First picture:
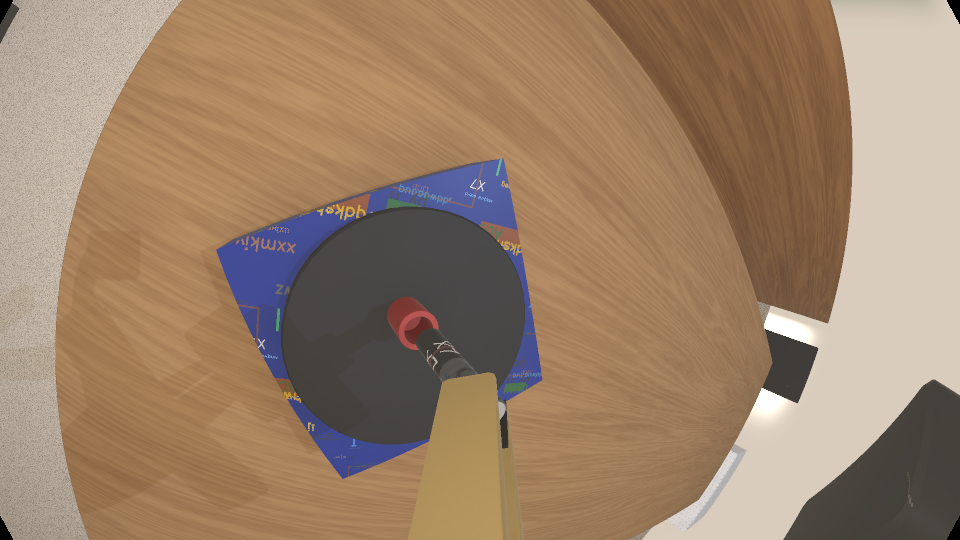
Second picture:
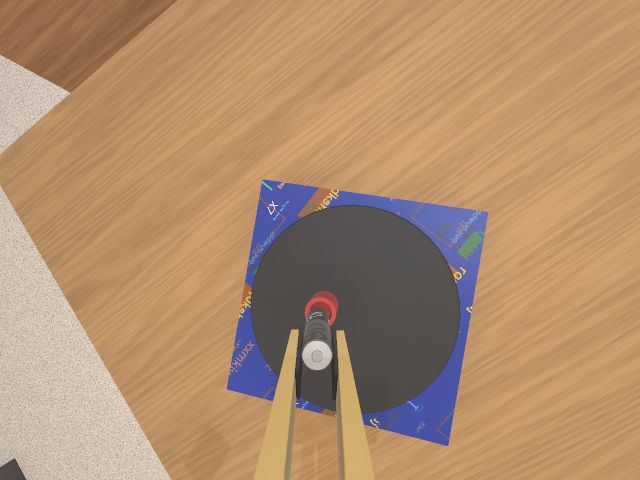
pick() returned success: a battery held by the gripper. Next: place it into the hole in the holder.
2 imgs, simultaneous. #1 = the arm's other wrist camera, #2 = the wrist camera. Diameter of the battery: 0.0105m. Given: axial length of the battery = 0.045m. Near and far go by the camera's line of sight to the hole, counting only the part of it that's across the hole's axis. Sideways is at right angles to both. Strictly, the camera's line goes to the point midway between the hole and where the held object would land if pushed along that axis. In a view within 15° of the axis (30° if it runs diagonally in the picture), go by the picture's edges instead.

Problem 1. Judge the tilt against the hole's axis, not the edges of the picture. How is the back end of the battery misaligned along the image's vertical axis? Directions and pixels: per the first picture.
Tilted down

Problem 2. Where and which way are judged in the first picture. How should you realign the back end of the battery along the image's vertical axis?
Tilt it up

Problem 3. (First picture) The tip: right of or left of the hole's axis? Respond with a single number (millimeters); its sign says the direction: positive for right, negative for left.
0.5

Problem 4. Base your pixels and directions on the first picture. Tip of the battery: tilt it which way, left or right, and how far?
3° to the right

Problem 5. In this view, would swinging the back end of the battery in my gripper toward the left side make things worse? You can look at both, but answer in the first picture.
No

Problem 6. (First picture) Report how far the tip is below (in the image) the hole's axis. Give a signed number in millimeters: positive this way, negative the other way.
-0.2

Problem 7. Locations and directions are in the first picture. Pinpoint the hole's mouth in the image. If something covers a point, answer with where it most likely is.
(418, 330)

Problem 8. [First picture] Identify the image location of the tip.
(428, 339)

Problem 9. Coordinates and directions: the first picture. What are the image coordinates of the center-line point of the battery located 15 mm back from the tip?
(445, 361)

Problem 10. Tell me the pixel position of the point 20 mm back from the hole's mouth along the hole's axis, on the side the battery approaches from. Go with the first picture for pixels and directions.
(437, 351)

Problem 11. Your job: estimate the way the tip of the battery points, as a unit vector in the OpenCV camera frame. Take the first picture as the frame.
[-0.51, -0.32, 0.80]

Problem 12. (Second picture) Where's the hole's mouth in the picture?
(320, 313)

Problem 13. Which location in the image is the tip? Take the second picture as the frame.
(317, 317)

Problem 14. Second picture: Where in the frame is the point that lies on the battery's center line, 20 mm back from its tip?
(317, 330)

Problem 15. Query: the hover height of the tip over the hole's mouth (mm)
10.0 mm

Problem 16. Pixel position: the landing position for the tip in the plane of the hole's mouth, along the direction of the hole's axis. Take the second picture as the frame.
(320, 312)

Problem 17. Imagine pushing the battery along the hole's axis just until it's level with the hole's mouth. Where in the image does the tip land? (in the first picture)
(420, 330)

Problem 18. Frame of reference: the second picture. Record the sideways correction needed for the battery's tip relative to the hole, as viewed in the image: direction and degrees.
Right, 7°

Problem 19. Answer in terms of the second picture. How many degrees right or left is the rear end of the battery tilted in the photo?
7° right.
